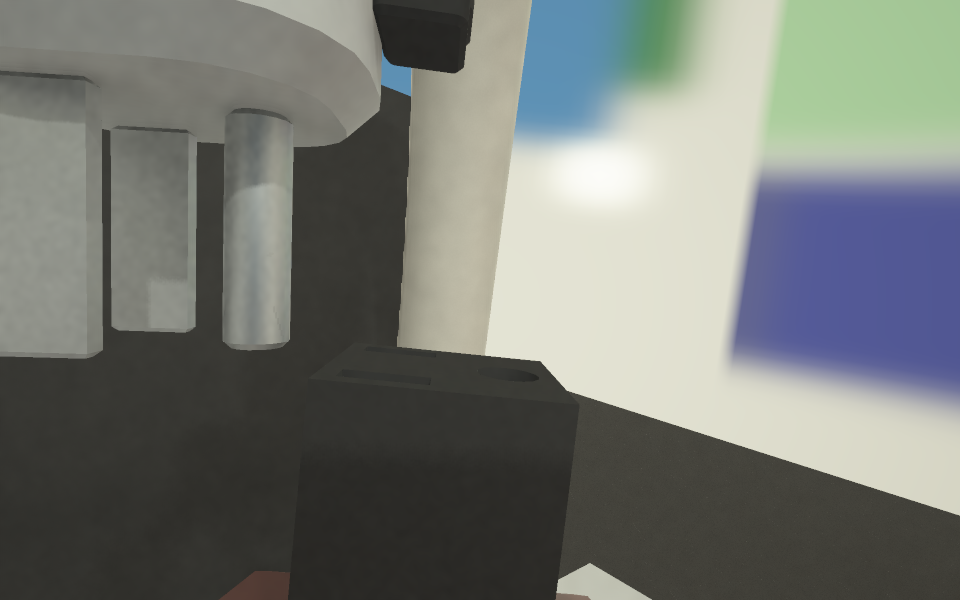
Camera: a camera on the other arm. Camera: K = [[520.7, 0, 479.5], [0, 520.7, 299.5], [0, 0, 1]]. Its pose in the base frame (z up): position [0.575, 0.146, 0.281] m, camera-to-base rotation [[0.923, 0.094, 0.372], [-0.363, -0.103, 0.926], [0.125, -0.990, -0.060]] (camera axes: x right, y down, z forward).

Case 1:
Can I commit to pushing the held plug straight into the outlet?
Not yet. Tilt the held plug's back end 3.8 deg to the right, pivoting on its leading end. Move the held plug 22.2 mm to the right and 4.4 mm further from the camera. Then push it straight in.

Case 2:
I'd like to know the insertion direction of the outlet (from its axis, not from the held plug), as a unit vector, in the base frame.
[0.01, -0.01, -1.00]

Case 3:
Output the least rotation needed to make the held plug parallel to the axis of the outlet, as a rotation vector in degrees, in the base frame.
[1, 4, 0]

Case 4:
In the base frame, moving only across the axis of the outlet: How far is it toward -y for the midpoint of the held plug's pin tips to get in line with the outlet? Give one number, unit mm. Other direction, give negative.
-2.0

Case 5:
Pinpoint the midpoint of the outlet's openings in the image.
[447, 368]

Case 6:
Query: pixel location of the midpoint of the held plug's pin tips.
[177, 343]

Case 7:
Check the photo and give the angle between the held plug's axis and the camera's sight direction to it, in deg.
81.4

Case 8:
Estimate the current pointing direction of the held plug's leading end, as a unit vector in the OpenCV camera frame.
[-0.04, 1.00, 0.07]

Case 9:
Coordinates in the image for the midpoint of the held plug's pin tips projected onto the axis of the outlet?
[449, 351]

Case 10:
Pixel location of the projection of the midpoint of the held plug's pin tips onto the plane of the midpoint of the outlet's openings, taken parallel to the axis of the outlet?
[176, 364]
